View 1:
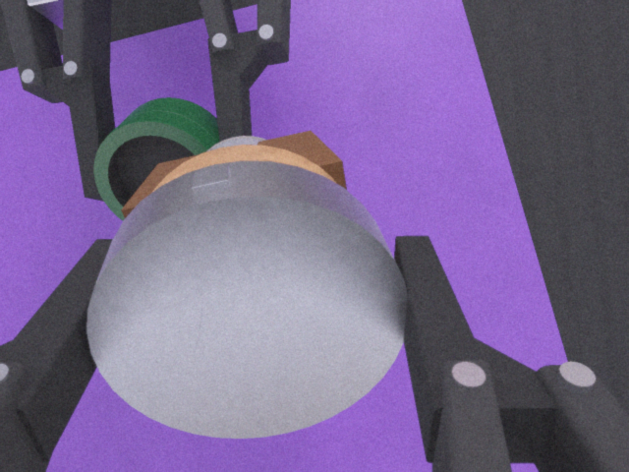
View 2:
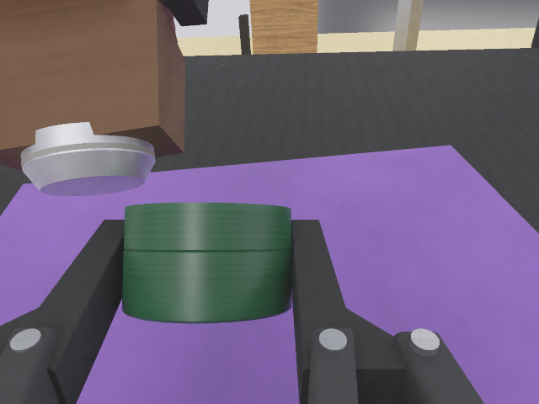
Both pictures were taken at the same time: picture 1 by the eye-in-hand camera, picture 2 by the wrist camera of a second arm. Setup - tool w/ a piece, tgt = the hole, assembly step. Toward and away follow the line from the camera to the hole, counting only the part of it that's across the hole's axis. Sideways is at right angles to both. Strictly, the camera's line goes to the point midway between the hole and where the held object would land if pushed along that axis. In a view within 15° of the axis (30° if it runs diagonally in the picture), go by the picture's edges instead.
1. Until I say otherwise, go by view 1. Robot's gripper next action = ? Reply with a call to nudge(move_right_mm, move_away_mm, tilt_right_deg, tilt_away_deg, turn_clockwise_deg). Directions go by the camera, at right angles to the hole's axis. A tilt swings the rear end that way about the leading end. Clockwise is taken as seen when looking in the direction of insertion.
nudge(-23.0, 17.8, -8, 5, 0)
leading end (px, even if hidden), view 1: (246, 179)
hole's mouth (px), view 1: (159, 183)
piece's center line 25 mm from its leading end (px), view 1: (249, 220)
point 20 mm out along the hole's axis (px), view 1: (138, 215)
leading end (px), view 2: (94, 186)
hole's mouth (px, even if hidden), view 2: (210, 209)
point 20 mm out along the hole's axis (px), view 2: (211, 130)
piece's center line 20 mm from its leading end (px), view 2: (86, 110)
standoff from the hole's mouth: 5.7 mm
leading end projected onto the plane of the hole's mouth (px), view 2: (94, 209)
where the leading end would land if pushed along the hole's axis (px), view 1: (249, 170)
